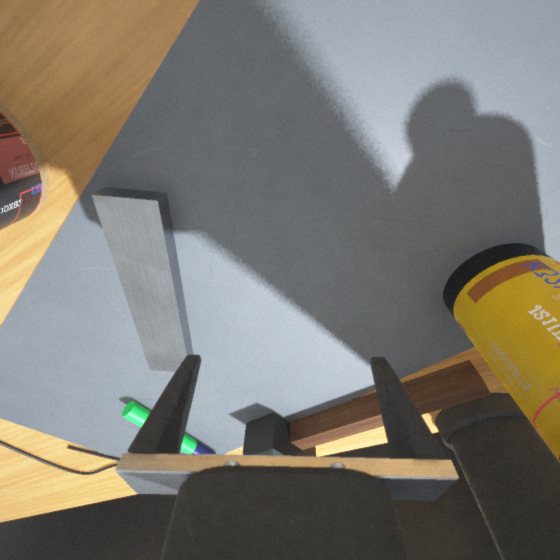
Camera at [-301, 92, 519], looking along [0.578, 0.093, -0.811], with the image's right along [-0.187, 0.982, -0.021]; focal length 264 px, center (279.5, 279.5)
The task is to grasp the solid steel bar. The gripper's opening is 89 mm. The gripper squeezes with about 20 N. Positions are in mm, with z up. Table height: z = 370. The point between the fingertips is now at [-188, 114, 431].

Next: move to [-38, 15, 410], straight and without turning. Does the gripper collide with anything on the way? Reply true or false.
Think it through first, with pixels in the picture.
Path of the gripper's tip: [285, 358] to [141, 429]
Height above the table: 61 mm to 40 mm
Nothing is in the way.
Answer: false

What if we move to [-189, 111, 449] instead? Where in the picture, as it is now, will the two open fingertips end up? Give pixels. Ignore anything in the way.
[183, 388] and [374, 390]

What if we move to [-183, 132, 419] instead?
[237, 351] and [391, 352]
